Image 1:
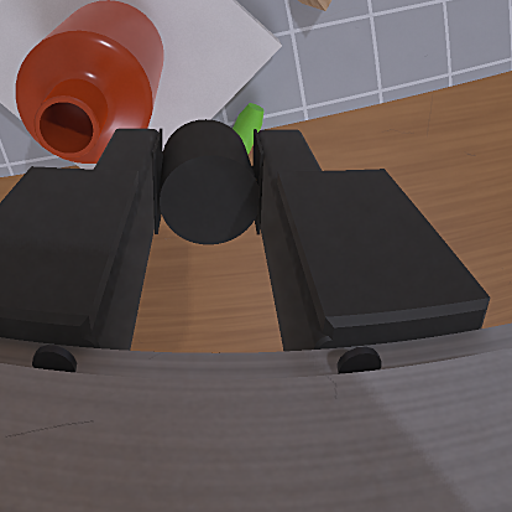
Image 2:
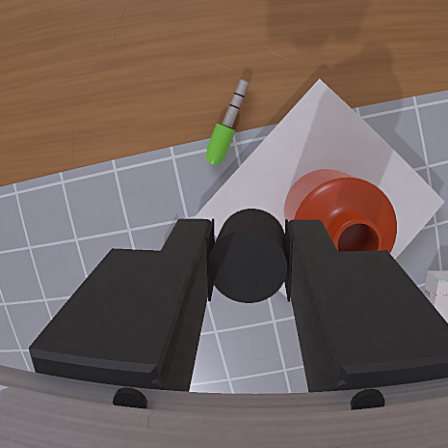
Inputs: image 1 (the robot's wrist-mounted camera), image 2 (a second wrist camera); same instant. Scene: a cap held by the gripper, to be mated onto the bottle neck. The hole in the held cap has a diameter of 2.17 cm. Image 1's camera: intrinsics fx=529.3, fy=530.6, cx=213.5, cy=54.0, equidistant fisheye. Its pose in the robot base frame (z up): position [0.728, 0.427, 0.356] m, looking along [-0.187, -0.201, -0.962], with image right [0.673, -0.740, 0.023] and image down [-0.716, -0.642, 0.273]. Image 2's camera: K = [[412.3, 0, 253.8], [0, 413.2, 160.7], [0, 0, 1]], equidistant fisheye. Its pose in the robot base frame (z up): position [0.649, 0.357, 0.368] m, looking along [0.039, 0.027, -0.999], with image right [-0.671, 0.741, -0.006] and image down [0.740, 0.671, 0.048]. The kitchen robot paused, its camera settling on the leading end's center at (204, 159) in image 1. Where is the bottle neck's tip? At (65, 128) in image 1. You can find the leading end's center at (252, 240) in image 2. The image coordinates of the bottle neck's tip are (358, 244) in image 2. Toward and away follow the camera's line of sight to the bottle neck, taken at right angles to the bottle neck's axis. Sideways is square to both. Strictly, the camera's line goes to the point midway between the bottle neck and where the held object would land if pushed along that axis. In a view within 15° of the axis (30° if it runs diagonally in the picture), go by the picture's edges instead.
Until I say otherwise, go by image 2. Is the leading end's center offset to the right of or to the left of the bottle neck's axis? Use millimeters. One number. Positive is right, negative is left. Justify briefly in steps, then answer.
Leading end at (252, 240), bottle neck at (358, 244)
Gap along the axis ≈ 10.3 mm
Pushed straight on, it lands at (252, 234)
Its miss has a component of 90.5 px left
Scale that way ≈ 2.55 px/mm
Offset = 90.5 / 2.55 = 35.5 mm
=> -35.5

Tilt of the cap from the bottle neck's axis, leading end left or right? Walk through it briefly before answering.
Leading end at (252, 240)
20 mm back along its center line: (248, 259)
If it were straight, that would be at (251, 255)
The difference has a component of 4.7 px left
At about 3.1 px/mm, that's 4.7 / 3.1 = 1.5 mm
Its rear end leans asin(1.5 / 20) = 4° that way, so its leading end points right
=> right

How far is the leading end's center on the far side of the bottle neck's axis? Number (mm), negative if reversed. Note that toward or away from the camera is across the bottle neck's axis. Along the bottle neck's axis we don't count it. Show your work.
Image 2: leading end at (252, 240), bottle neck at (358, 244)
Image 1: leading end at (204, 159), bottle neck at (65, 128)
Let g be the gap along the axis, d the offset away from image 2's camera, and s the offset to the right in image 2
s ≈ -35.6 mm
In image 2 it looks -27.8 mm out along the axis: 0.34 g + 0.89 d + 0.29 s = -27.8
In image 1 it looks -11.9 mm out along the axis: 0.47 g - 0.44 d + 0.77 s = -11.9
Solving: g = 10.8 mm, d = -23.8 mm
=> -23.8
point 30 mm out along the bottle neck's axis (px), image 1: (39, 175)
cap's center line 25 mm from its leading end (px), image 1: (209, 198)
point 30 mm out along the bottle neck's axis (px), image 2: (379, 266)
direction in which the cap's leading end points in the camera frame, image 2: [0.05, -0.13, 0.99]
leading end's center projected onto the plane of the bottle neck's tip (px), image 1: (204, 143)

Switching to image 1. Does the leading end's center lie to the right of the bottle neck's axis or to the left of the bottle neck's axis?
right

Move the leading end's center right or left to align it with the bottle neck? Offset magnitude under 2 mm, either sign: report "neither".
left
